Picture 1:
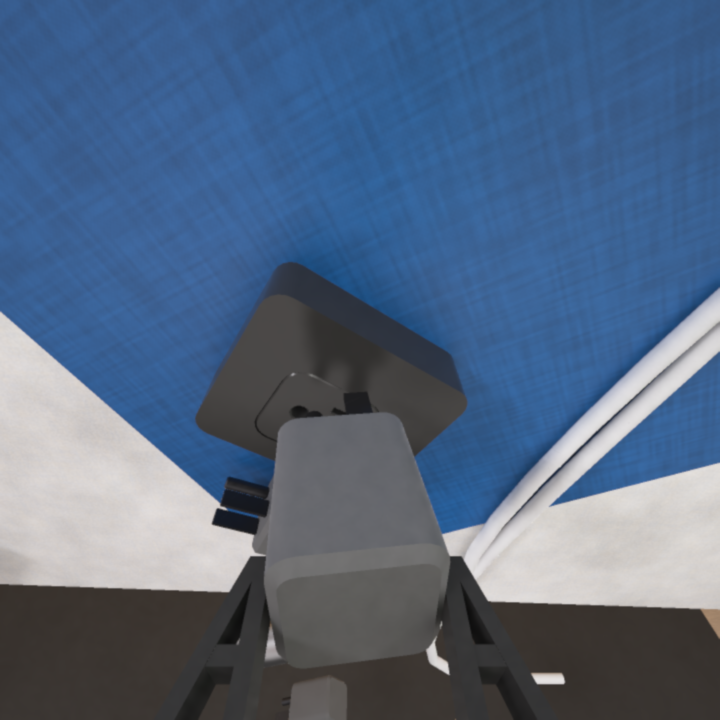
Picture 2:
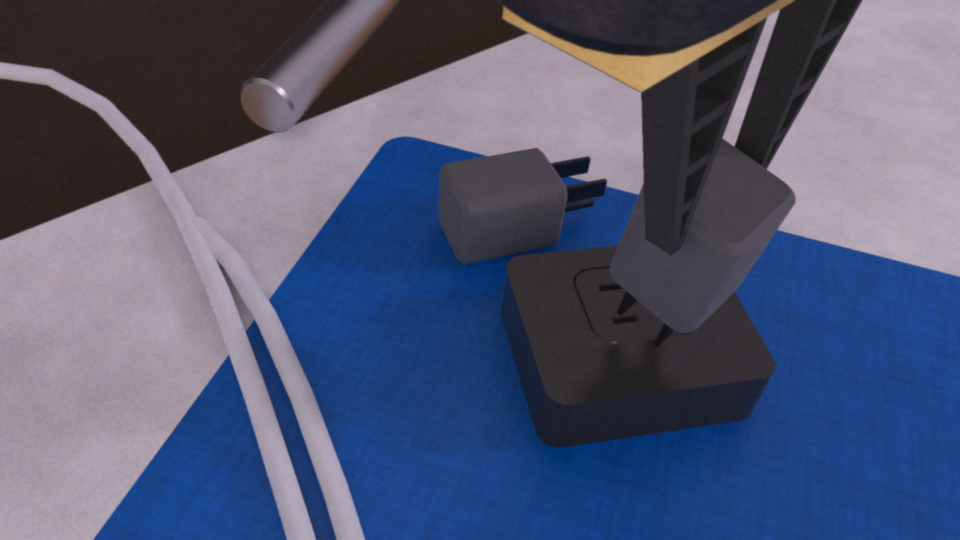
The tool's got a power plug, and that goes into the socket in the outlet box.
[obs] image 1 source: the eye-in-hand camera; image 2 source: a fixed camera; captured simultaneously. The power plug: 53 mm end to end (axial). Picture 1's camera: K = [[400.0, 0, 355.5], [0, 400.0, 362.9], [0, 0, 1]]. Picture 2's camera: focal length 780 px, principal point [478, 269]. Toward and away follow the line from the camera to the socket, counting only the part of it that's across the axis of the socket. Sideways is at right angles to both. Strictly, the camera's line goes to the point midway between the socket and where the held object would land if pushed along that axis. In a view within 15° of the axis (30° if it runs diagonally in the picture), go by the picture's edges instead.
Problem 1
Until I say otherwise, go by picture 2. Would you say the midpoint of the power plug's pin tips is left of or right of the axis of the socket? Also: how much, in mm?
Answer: Right, 6.4 mm
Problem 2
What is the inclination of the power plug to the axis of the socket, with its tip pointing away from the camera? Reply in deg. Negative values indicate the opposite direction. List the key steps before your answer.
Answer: If it were straight, the power plug would be seen about 44° from end-on
It's seen about 35° from end-on
Its rear end leans 44 - 35 = 9° closer to the camera, so its tip points farther from the camera
Answer: 9
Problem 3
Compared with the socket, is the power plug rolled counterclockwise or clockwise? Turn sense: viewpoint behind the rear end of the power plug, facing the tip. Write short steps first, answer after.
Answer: Across its tip, its midline runs from [635, 296] to [675, 329]
Matched to the socket, that would run from [647, 290] to [663, 335]
So it's rolled about 33° counterclockwise
Answer: Counterclockwise
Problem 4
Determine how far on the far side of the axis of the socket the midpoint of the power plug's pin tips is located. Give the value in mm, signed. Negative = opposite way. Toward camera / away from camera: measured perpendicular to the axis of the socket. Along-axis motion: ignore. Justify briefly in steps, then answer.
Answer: Picture 2: tip at [655, 312], socket at [634, 300]
Picture 1: tip at [336, 415], socket at [316, 421]
Let g be the gap along the axis, d the offset away from picture 2's camera, and s the offset to the right in picture 2
s ≈ 6.4 mm
In picture 2 it looks -1.5 mm out along the axis: 0.7 g + 0.71 d - 0.01 s = -1.5
In picture 1 it looks 5.0 mm across the axis (right is positive): -0.85 d - 0.53 s = 5.0
Solving: g = 8.0 mm, d = -9.9 mm
Answer: -9.9
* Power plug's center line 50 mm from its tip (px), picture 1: [358, 598]
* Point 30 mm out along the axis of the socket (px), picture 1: [306, 510]
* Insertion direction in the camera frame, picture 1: [0.00, -0.59, 0.81]
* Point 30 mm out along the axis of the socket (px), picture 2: [657, 223]
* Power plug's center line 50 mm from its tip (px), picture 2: [717, 195]
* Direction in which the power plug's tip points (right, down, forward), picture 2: [-0.09, 0.56, 0.83]
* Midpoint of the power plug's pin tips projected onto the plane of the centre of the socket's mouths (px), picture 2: [649, 331]
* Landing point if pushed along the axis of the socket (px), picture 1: [337, 396]
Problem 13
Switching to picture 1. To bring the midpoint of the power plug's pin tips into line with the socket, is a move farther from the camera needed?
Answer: Yes
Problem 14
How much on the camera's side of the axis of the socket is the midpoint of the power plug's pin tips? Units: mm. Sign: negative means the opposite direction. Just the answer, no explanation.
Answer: 10.5
